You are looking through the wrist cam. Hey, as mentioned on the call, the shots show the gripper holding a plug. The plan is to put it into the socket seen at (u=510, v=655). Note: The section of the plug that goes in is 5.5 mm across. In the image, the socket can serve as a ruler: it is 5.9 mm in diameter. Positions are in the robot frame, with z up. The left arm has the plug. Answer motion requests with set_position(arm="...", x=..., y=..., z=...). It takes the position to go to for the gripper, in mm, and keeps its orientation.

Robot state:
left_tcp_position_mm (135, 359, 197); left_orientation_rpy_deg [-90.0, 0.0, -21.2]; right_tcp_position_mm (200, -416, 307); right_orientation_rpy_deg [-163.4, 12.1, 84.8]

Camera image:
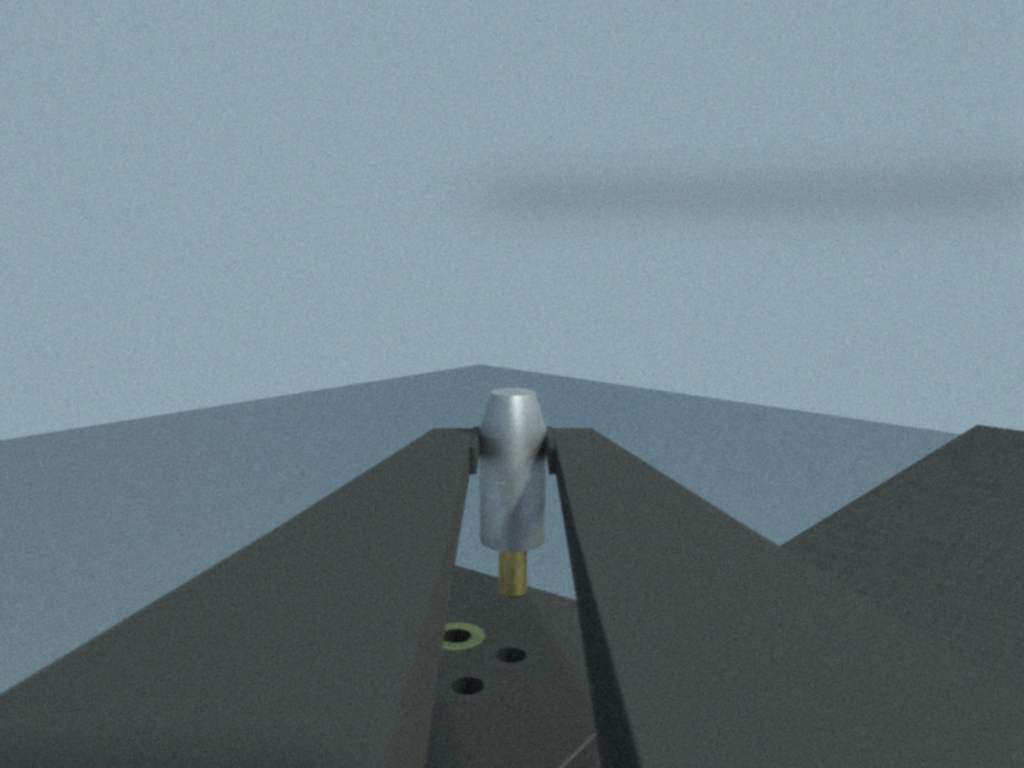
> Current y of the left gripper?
359 mm
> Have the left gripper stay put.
set_position(arm="left", x=135, y=359, z=197)
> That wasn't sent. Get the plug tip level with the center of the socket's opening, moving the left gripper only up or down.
set_position(arm="left", x=135, y=359, z=188)
